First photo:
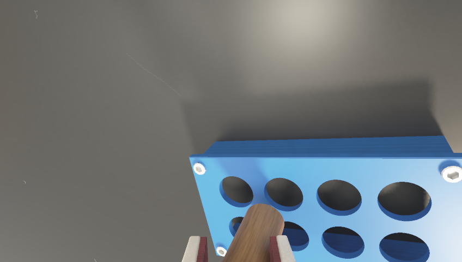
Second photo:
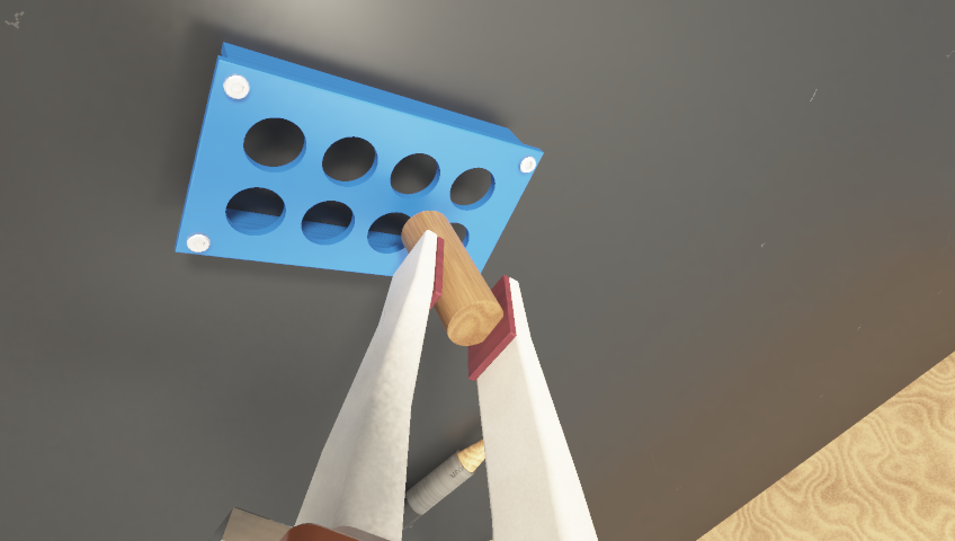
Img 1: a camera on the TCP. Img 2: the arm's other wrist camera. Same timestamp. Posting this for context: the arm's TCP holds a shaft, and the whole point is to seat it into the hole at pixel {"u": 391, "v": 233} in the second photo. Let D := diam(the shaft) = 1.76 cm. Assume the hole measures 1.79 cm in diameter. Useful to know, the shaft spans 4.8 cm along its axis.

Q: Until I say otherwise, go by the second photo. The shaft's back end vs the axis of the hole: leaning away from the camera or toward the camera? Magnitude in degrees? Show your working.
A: Tip at [425, 232]
30 mm back along its center line: [454, 284]
If it were straight, that would be at [457, 285]
The difference has a component of 1.6 px toward the camera
At about 2.2 px/mm, that's 1.6 / 2.2 = 0.7 mm
Its back end leans asin(0.7 / 30) = 1° that way, so its tip points away from the camera
So: Toward, 1°
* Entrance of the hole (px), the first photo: [283, 194]
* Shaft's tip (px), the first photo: [264, 220]
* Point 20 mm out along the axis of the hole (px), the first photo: [270, 224]
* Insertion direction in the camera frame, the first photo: [0.38, -0.39, 0.84]
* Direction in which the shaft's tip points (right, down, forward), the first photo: [0.35, -0.39, 0.85]
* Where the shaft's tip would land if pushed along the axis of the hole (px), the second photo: [417, 218]
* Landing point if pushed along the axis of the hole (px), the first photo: [270, 208]
